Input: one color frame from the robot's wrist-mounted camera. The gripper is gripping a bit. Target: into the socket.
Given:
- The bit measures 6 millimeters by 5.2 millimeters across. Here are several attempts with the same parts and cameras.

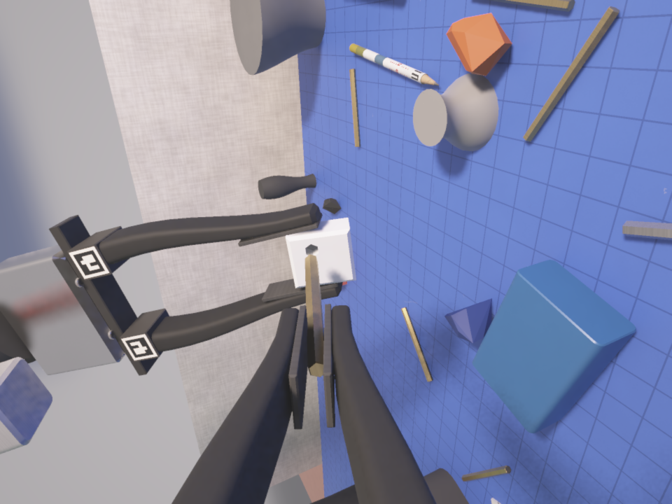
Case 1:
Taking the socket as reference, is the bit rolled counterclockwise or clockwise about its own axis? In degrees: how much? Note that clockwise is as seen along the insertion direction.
counterclockwise, 5 degrees
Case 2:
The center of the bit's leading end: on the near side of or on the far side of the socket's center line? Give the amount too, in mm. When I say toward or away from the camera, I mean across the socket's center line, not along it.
near side, 0.3 mm
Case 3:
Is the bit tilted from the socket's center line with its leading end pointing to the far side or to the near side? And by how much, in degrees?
far side, 1 degree
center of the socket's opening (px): (311, 250)
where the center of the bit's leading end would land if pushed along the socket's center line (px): (311, 250)
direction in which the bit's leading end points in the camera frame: [-0.08, -0.41, 0.91]

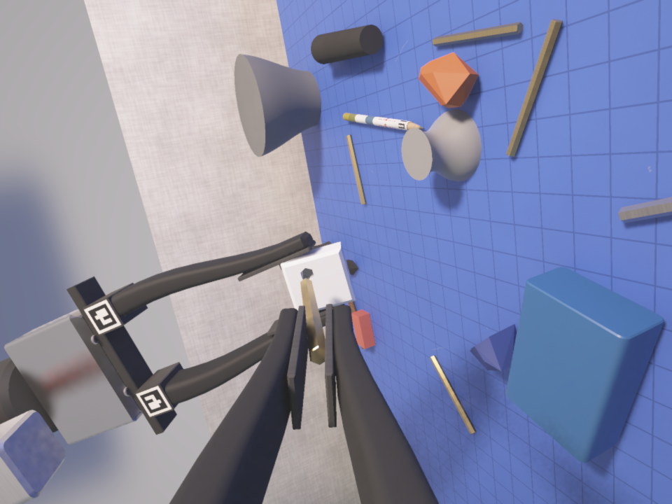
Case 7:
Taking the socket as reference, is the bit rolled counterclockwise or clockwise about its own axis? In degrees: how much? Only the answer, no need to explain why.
clockwise, 13 degrees
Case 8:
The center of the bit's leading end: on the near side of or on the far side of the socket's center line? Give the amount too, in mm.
far side, 1.1 mm
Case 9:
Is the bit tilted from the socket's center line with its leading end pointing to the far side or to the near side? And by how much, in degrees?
far side, 4 degrees
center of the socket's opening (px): (307, 274)
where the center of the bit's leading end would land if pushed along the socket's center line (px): (307, 276)
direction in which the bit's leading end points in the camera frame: [-0.12, -0.20, 0.97]

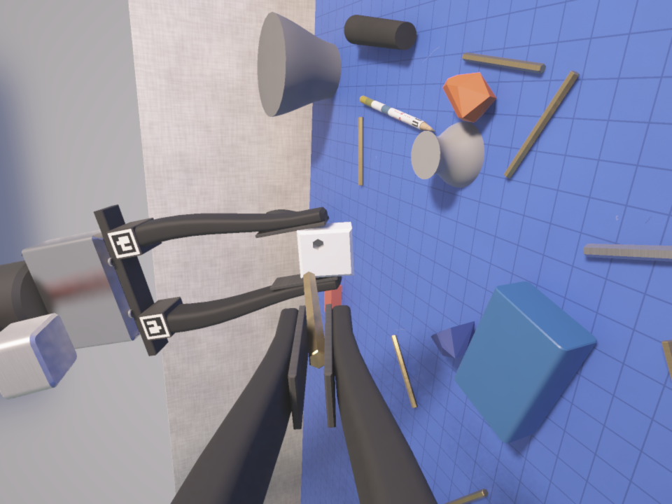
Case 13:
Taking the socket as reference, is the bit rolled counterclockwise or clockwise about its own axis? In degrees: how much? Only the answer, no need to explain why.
0 degrees
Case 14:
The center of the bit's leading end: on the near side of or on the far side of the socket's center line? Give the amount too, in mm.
far side, 2.6 mm
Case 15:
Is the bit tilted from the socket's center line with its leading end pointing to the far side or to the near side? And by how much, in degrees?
far side, 3 degrees
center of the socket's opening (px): (318, 244)
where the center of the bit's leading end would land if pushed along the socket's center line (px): (312, 248)
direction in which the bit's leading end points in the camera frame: [-0.09, -0.26, 0.96]

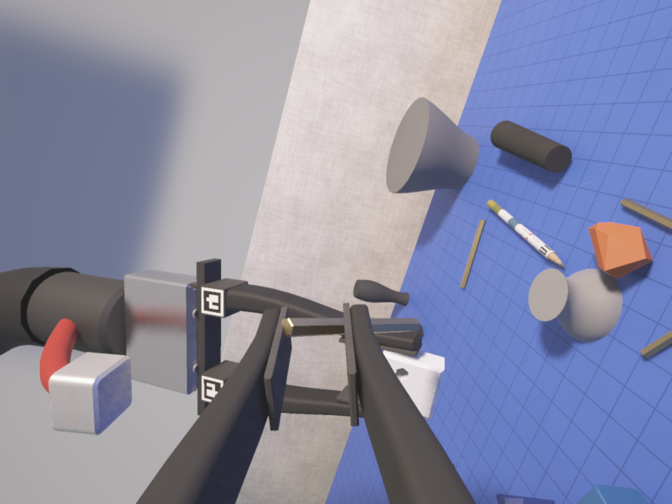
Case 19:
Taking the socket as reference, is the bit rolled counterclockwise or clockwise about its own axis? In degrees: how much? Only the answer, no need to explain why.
0 degrees
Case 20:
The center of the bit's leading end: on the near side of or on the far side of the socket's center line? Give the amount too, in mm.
near side, 33.1 mm
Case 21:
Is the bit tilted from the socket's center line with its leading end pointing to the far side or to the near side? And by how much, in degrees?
far side, 10 degrees
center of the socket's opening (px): (401, 374)
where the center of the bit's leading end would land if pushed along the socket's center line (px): (417, 310)
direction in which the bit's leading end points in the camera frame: [0.65, 0.12, 0.76]

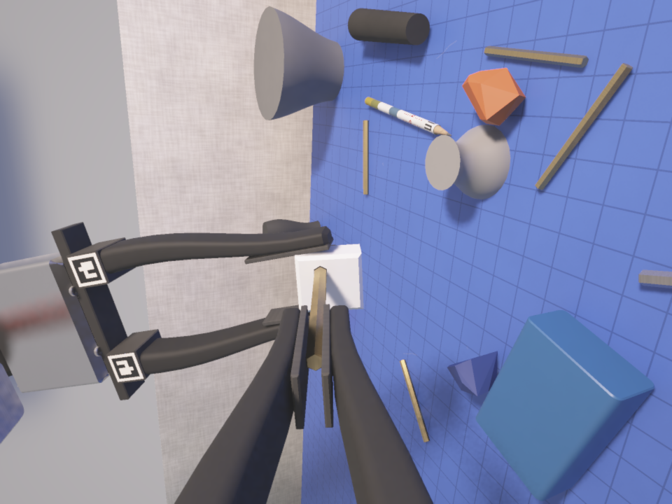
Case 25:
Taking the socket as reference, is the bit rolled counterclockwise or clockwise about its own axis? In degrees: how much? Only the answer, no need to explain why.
0 degrees
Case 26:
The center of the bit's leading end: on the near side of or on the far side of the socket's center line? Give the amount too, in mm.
0.0 mm
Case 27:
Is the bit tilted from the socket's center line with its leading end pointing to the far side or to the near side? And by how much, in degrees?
0 degrees
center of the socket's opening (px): (320, 272)
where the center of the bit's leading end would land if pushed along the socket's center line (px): (320, 272)
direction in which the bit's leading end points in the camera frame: [-0.01, -0.29, 0.96]
